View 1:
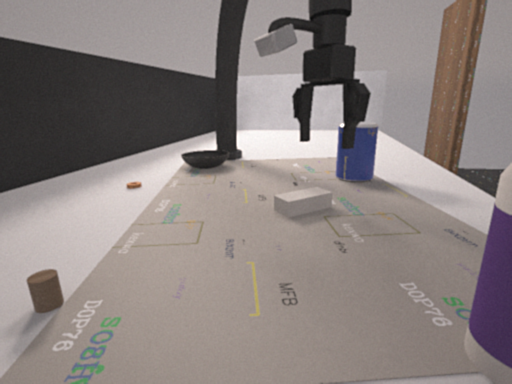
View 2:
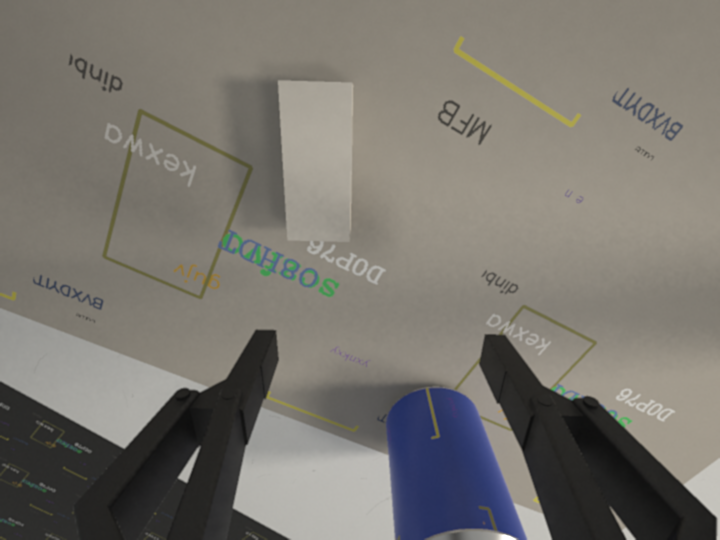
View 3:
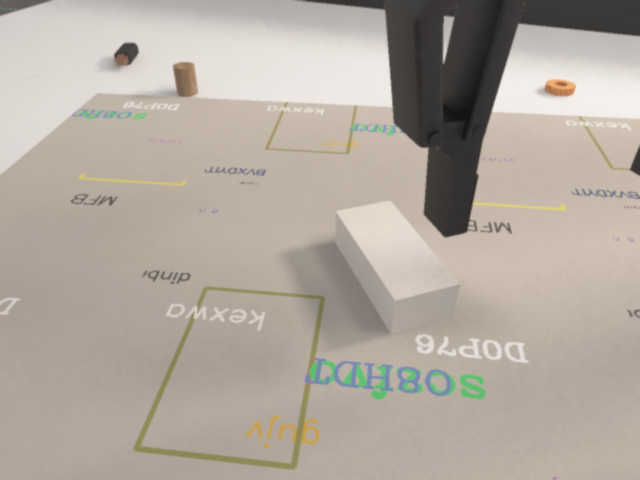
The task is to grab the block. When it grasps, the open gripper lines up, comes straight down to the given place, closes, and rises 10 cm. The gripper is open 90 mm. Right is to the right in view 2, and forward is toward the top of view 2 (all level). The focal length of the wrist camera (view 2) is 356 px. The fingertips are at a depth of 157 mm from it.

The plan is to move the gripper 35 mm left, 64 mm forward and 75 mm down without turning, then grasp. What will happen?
It's held firmly, and lifts cleanly.

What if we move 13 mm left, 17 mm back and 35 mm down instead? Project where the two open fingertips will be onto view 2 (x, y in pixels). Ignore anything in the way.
(270, 332) and (433, 335)

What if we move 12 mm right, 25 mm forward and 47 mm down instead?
(314, 254) and (483, 257)
